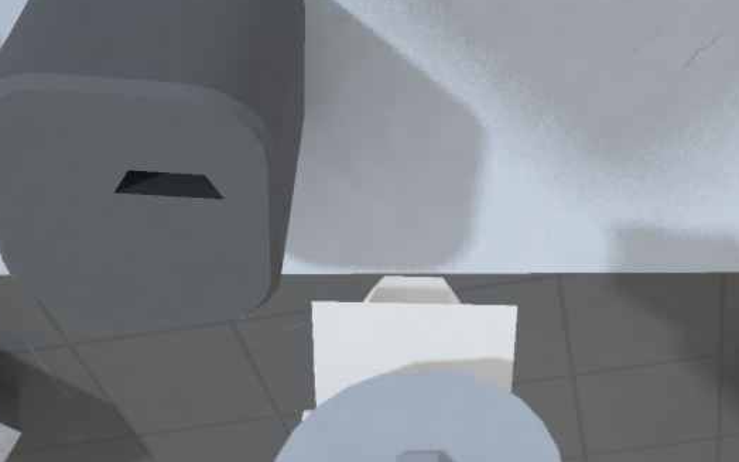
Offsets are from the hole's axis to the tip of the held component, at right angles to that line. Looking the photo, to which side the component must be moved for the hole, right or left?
Left
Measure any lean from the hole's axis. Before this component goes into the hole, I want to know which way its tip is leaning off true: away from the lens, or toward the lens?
Toward the lens
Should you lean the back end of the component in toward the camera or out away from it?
toward
